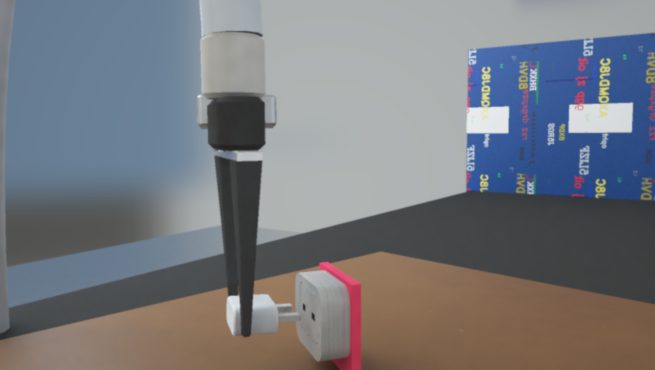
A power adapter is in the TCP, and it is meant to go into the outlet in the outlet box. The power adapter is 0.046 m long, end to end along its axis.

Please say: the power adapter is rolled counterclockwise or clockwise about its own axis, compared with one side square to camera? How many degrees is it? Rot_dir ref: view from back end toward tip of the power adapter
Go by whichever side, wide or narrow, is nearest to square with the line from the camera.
clockwise, 18°
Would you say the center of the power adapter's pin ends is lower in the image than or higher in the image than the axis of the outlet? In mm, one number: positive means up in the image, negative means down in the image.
1.2
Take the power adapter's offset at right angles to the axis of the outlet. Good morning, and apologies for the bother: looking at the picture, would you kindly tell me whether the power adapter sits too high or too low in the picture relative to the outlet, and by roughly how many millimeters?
Too high, by 1.2 mm
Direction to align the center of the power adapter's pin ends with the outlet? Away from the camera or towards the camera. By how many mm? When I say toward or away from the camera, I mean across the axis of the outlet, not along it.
Can't tell exactly from this view: somewhere between 15.0 mm towards and 4.0 mm towards. I'd look again from closer, or from another side.
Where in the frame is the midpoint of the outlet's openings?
(308, 311)
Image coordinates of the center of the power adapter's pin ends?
(295, 311)
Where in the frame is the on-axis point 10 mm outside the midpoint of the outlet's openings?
(295, 313)
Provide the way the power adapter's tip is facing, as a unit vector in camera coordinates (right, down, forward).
[0.95, 0.01, 0.30]
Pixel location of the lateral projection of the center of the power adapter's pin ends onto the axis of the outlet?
(298, 313)
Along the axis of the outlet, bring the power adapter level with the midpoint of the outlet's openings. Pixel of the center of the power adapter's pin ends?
(305, 310)
